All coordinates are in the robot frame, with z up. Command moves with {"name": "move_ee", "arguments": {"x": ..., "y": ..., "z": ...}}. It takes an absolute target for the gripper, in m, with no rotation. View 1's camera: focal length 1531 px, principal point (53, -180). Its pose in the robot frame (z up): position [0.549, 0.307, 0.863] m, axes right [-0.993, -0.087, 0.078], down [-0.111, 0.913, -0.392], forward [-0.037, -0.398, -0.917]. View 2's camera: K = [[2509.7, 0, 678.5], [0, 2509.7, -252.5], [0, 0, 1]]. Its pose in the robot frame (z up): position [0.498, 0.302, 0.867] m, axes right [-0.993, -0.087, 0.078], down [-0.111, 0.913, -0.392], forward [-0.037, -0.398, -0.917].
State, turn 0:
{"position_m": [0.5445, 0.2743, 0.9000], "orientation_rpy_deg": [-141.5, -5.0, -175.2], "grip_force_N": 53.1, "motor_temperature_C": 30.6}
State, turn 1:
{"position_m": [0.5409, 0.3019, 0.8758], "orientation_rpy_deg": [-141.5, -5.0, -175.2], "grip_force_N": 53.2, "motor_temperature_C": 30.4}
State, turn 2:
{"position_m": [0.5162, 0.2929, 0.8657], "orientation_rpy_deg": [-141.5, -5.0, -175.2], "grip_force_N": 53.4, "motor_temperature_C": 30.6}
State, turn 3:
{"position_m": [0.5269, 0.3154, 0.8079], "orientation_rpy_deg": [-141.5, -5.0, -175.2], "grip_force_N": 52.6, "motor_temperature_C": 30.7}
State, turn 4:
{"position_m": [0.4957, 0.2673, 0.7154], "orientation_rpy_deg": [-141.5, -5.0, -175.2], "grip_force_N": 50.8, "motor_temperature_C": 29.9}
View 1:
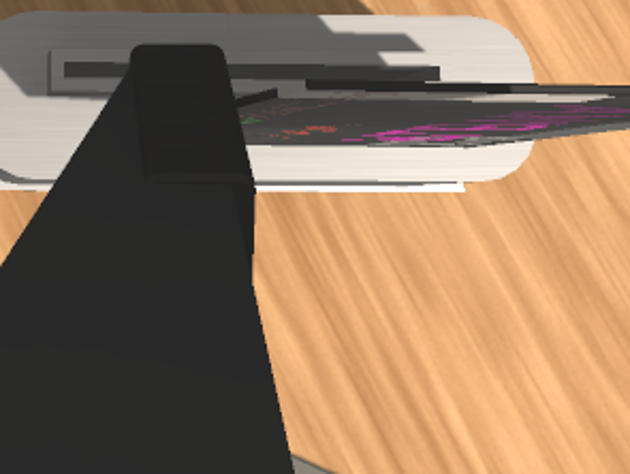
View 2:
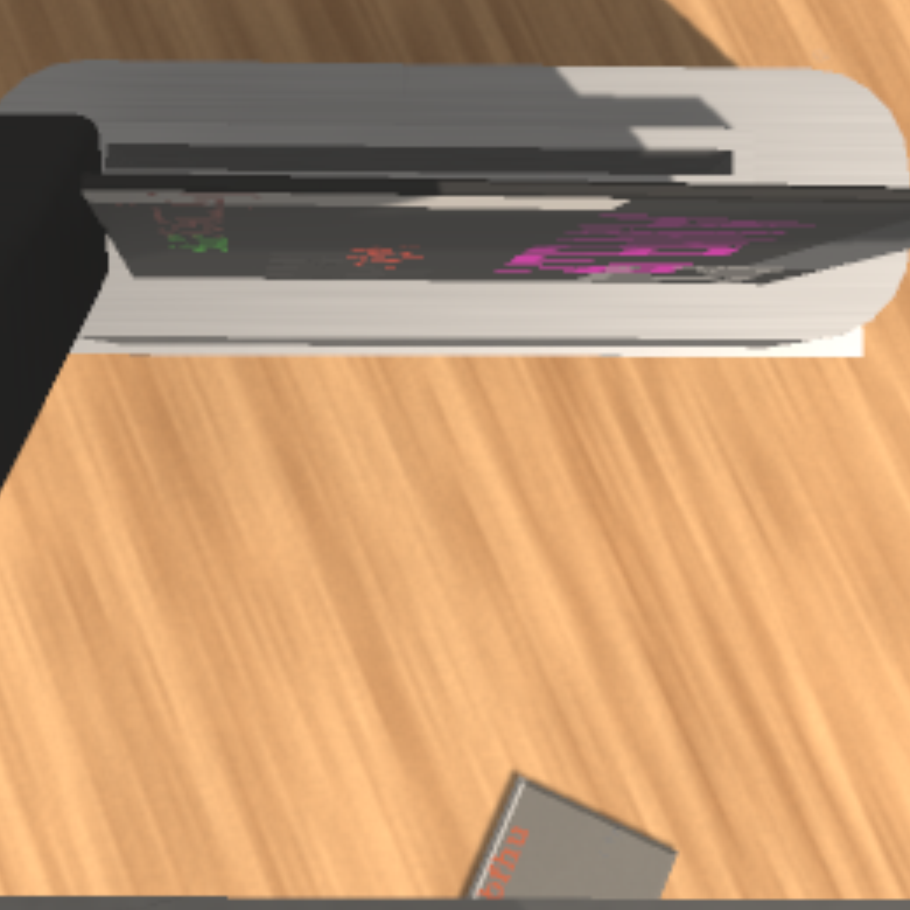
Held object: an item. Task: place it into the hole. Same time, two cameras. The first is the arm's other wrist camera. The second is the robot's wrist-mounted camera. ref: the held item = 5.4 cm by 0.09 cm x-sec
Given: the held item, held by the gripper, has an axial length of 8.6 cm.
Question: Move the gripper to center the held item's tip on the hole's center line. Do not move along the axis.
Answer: {"name": "move_ee", "arguments": {"x": 0.4999, "y": 0.2574, "z": 0.7169}}

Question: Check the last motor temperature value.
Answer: 29.9 C

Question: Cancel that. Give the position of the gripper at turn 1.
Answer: [0.5409, 0.3019, 0.8758]
